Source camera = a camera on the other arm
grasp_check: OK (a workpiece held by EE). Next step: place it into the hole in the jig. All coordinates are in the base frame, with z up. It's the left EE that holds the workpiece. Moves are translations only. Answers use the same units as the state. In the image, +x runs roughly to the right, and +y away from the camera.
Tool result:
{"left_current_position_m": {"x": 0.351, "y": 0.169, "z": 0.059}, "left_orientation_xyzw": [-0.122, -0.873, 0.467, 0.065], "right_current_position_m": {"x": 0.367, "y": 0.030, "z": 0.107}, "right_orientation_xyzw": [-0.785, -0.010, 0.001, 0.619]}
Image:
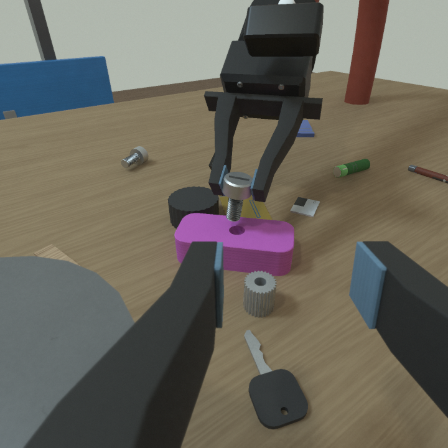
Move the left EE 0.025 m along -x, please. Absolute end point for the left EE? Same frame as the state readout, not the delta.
{"x": 0.326, "y": 0.169, "z": 0.059}
